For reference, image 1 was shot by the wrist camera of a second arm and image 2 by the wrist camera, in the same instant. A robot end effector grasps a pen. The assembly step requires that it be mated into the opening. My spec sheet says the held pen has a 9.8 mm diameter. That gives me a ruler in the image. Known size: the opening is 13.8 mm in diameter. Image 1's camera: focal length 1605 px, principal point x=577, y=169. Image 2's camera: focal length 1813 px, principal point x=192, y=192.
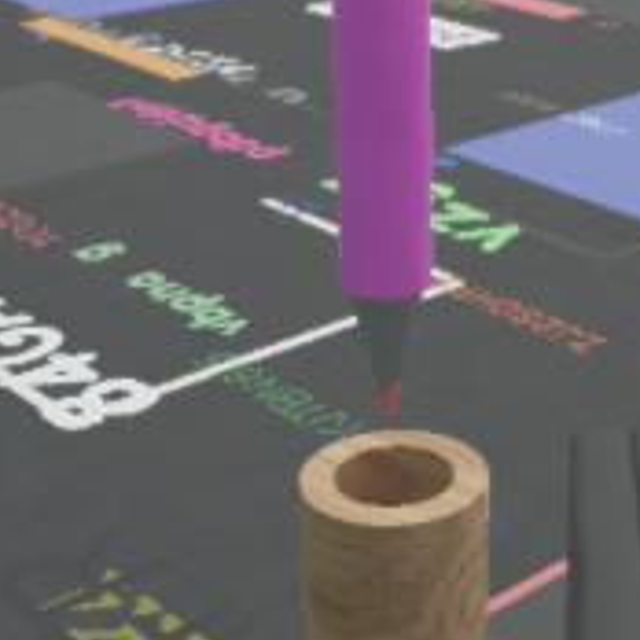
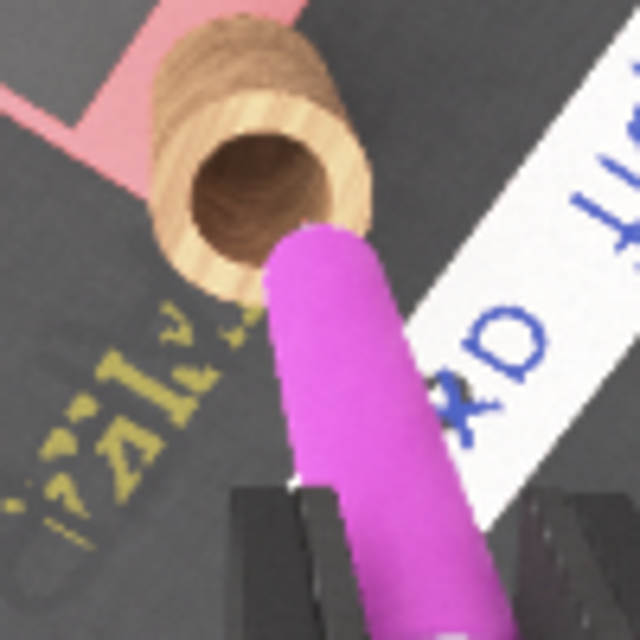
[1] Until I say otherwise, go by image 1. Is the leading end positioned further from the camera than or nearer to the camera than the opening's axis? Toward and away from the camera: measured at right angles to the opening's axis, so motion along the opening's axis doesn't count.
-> Nearer

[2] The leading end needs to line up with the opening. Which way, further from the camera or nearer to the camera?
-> Further
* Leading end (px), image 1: x=389, y=411
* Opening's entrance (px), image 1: x=394, y=475
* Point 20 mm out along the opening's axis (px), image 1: x=391, y=313
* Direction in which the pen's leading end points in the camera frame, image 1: [-0.02, 0.95, 0.32]
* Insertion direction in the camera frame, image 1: [-0.02, 0.95, 0.32]
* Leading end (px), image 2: x=306, y=224
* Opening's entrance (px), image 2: x=261, y=199
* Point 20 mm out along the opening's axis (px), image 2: x=275, y=268
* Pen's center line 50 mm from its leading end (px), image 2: x=373, y=462
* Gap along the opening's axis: 9.9 mm
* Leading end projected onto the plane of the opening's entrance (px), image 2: x=298, y=192
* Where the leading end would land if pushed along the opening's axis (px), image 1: x=390, y=491

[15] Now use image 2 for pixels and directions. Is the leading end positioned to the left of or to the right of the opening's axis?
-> Right

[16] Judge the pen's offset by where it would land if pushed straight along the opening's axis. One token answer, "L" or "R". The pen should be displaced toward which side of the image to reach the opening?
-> L
